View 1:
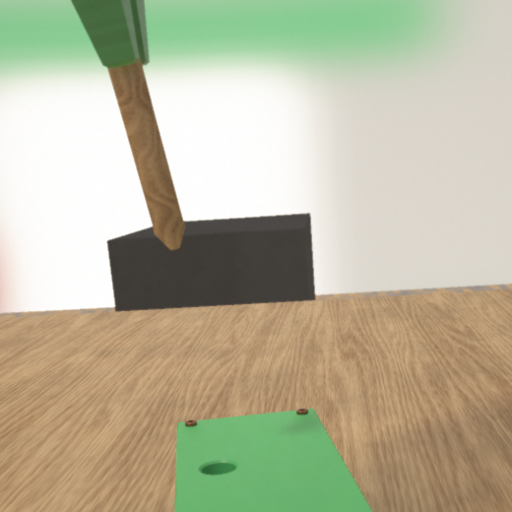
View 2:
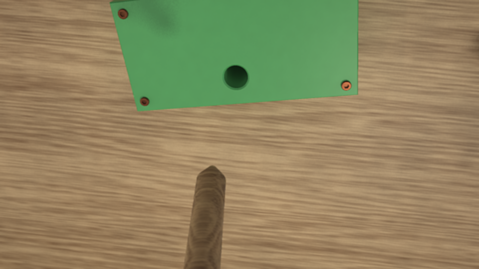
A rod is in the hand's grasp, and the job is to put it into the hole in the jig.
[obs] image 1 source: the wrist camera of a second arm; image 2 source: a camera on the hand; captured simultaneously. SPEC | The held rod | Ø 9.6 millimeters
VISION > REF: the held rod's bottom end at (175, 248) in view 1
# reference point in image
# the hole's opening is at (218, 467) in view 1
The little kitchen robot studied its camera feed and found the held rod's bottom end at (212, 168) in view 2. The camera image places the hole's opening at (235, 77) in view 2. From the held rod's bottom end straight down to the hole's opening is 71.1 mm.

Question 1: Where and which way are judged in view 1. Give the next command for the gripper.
Tilt the rod's tail end 9 degrees right and 4 degrees farther from the camera, pivoting on its leading end. Move the rod 7 mm right and 1 mm closer to the camera. Then slide it straight in.
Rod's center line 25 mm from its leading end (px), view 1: (151, 164)
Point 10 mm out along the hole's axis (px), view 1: (215, 438)
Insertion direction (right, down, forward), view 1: [0.06, 0.96, 0.26]
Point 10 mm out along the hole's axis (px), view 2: (233, 84)
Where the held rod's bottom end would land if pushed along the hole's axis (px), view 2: (235, 90)
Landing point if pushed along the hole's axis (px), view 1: (198, 468)
